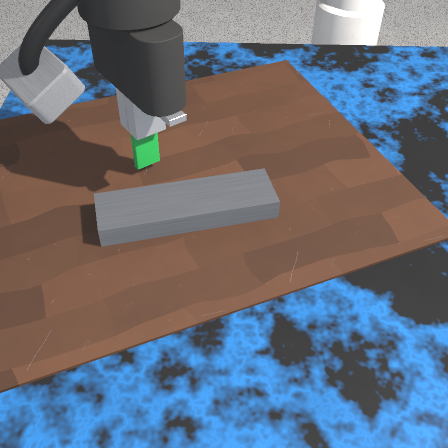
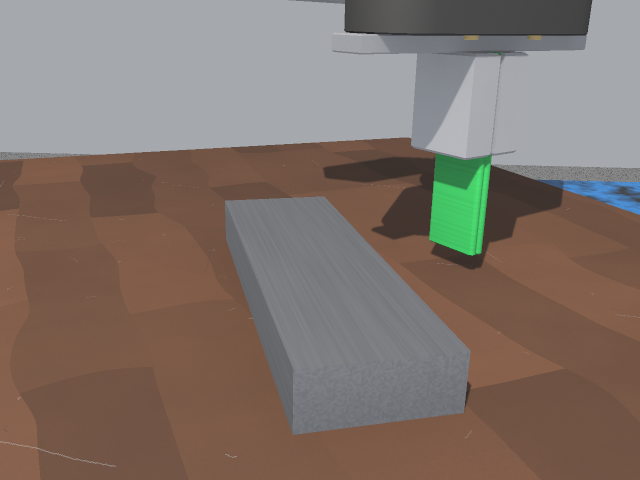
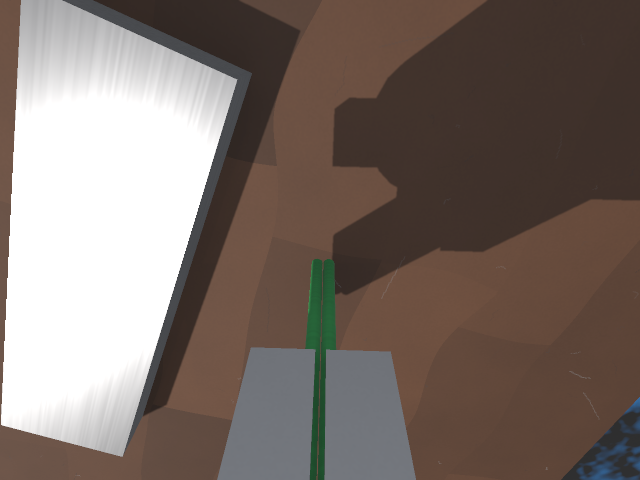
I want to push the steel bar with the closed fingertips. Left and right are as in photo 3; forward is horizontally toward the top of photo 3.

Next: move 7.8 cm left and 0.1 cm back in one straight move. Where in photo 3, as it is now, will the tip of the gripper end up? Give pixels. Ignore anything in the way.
(82, 288)

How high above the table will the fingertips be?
0.8 cm

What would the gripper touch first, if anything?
The steel bar
